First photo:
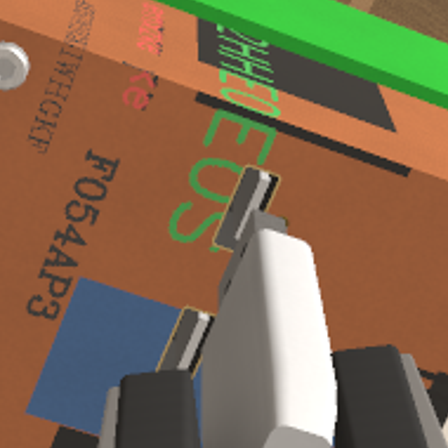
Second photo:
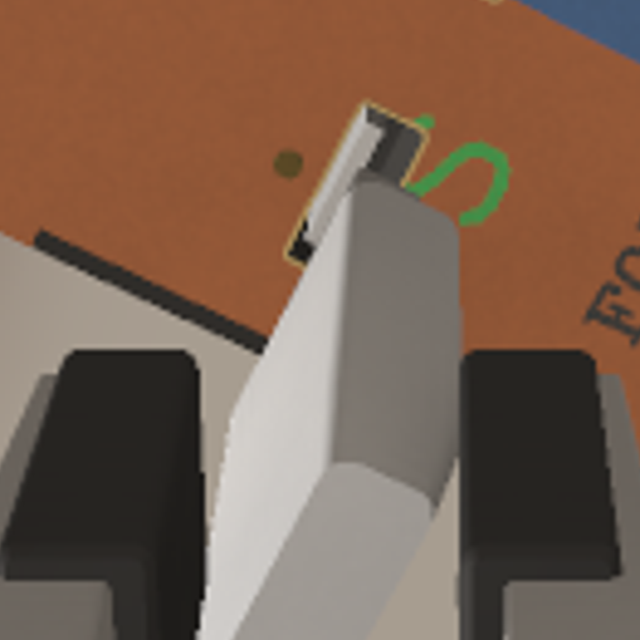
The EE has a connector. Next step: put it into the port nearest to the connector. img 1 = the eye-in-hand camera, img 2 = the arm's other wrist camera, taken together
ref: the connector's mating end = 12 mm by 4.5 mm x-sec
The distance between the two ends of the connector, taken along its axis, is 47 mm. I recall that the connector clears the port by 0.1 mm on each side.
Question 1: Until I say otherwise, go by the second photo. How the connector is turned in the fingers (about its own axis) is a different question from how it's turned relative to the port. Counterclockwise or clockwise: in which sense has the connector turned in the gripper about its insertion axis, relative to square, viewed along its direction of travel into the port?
Clockwise
